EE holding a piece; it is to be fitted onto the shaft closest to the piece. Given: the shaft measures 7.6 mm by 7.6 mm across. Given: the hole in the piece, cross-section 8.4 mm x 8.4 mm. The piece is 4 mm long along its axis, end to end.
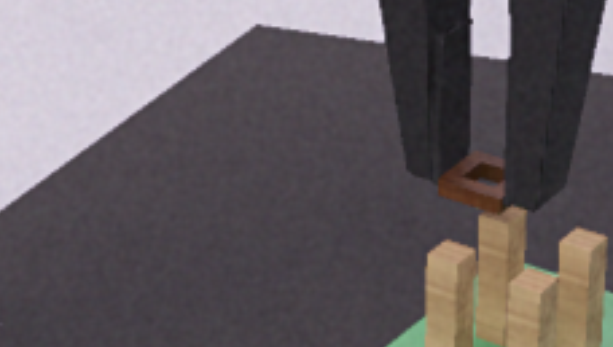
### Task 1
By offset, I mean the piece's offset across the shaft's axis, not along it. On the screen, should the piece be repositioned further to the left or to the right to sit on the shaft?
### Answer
It should be repositioned further to the right.

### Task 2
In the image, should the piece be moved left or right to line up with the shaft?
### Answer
Right

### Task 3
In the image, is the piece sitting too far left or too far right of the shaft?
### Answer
Left
